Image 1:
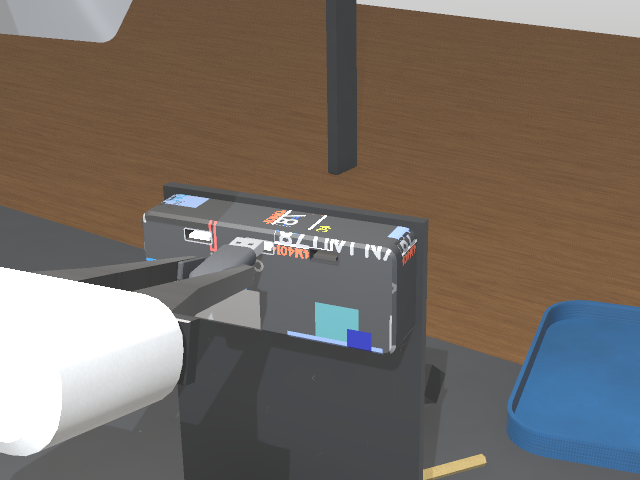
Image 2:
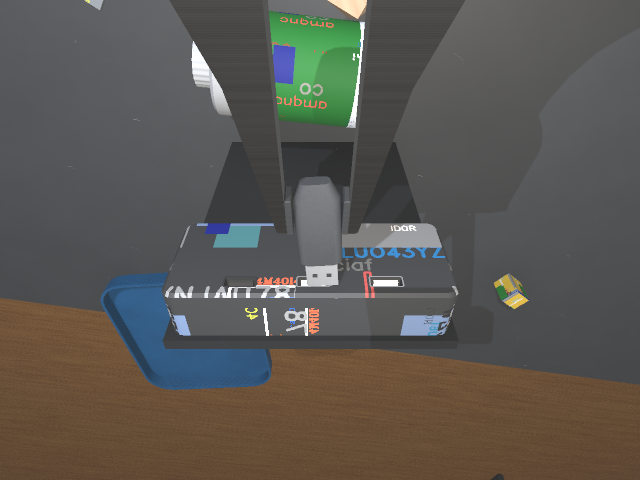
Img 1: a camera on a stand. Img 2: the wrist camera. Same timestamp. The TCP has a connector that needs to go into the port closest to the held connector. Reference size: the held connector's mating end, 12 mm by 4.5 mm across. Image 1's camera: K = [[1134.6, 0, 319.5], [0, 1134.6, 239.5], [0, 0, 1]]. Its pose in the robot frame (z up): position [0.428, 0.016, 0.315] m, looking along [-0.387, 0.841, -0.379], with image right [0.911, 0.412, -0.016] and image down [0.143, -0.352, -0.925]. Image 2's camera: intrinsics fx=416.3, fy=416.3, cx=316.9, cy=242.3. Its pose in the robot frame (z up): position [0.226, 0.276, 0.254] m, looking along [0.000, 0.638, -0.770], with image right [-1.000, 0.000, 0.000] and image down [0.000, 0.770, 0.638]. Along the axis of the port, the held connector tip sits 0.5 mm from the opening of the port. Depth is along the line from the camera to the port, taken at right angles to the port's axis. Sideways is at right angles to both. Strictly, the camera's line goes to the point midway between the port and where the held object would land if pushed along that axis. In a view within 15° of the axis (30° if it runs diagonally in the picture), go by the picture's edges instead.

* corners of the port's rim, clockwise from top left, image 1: (245,238), (272,242), (273,254), (246,249)
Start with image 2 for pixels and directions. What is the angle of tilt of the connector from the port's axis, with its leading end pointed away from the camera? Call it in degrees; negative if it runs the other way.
0
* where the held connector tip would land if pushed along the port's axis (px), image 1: (251,243)
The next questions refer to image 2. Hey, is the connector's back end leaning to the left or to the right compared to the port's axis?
left
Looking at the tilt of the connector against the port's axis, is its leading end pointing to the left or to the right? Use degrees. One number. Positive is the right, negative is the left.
4
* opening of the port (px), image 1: (259,246)
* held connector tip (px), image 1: (250,243)
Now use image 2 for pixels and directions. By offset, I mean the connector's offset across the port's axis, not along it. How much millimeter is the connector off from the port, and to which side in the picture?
4 mm to the right
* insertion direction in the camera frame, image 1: [0.41, -0.35, 0.84]
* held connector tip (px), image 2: (322,282)
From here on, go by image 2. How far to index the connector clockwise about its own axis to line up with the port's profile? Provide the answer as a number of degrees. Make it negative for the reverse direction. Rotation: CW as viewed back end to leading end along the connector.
0
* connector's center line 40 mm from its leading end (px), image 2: (315,195)
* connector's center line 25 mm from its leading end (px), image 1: (224,266)
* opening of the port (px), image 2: (313,281)
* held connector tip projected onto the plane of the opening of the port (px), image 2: (322,282)
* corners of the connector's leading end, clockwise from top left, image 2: (307,278), (338,277), (338,285), (307,286)
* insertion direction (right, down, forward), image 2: [0.00, 0.77, 0.64]
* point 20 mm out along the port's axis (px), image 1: (236,264)
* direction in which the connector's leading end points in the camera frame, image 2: [0.07, 0.77, 0.64]
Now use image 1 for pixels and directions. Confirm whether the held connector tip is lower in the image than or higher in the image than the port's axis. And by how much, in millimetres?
higher, 3 mm
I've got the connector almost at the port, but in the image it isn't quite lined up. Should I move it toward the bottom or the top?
bottom
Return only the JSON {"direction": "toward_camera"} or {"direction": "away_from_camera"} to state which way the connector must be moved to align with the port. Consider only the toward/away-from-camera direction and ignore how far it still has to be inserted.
{"direction": "toward_camera"}
